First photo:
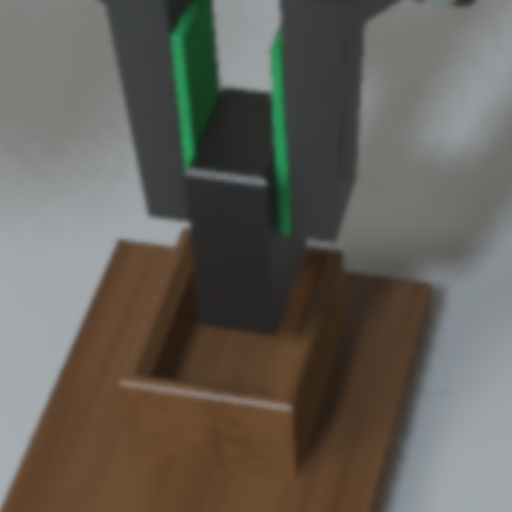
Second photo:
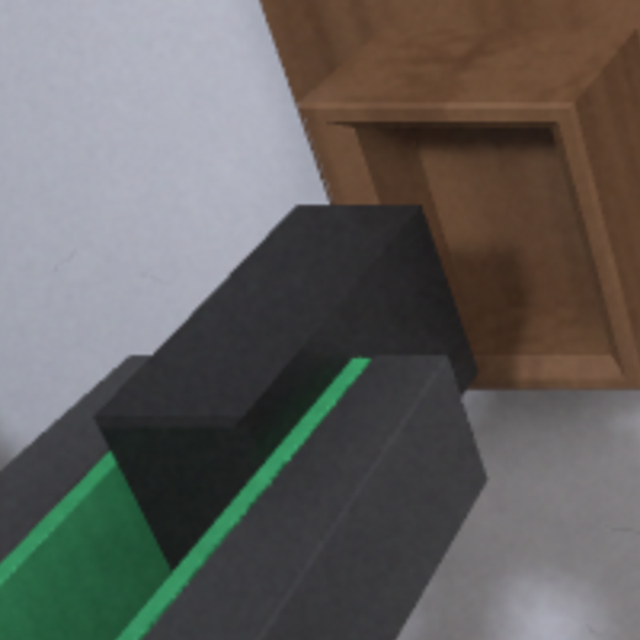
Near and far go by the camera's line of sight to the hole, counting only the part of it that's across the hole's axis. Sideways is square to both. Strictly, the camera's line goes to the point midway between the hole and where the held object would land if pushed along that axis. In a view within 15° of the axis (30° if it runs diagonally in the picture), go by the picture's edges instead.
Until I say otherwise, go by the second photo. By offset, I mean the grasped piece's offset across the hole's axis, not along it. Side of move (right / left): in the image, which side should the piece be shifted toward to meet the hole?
Right

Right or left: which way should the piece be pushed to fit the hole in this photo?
It should be pushed to the right.

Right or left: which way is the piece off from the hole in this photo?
It's off to the left.
